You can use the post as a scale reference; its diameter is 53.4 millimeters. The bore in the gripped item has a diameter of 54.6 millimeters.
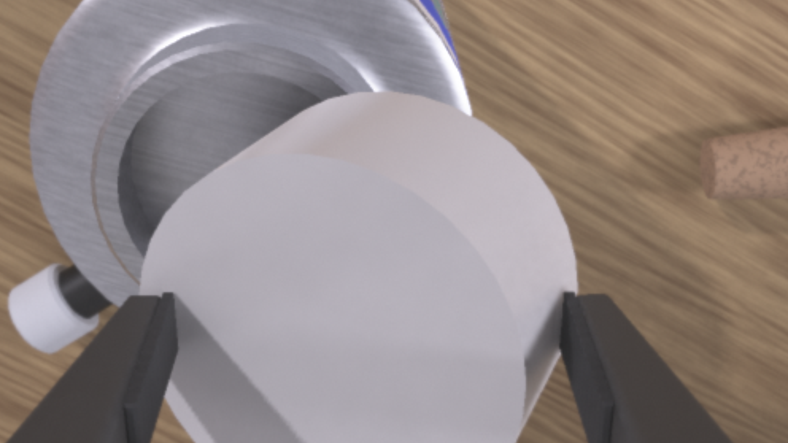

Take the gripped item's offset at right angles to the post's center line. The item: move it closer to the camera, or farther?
Closer

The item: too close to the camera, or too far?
Too far

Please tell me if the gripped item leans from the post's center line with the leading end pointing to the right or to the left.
right

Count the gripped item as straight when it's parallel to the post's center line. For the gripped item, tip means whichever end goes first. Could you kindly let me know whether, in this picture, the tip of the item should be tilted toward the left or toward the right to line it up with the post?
The tip should be tilted toward the left.

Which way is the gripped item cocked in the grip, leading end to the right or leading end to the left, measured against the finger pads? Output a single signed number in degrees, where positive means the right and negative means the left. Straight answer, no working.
22

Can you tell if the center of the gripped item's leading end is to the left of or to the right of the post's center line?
right

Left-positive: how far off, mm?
-26.5 mm
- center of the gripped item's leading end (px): [398, 267]
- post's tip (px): [244, 195]
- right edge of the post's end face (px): [392, 210]
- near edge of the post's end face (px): [254, 50]
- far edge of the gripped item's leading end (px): [380, 417]
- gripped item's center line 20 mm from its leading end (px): [350, 321]
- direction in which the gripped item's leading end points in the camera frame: [0.36, -0.40, 0.84]
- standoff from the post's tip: 18.3 mm
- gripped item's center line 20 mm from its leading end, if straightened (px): [401, 326]
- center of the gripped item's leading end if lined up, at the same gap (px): [233, 238]
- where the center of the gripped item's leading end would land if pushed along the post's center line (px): [395, 223]
